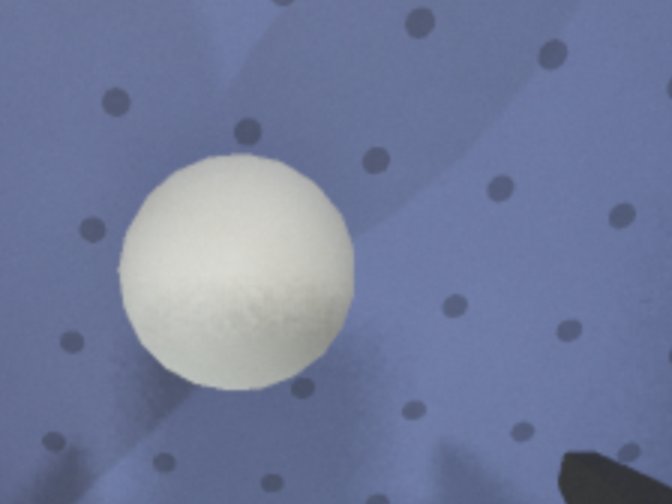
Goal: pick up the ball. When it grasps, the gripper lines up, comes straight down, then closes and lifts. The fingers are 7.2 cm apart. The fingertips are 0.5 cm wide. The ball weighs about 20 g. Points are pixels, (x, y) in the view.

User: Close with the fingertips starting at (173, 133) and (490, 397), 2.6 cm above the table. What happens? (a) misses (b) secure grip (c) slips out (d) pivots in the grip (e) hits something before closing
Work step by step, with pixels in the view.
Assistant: Way in: clear.
The fingers overlap it by 1.1 cm from their tips.
They meet a corner or a slope.
That's too steep for friction to hold.
Answer: c
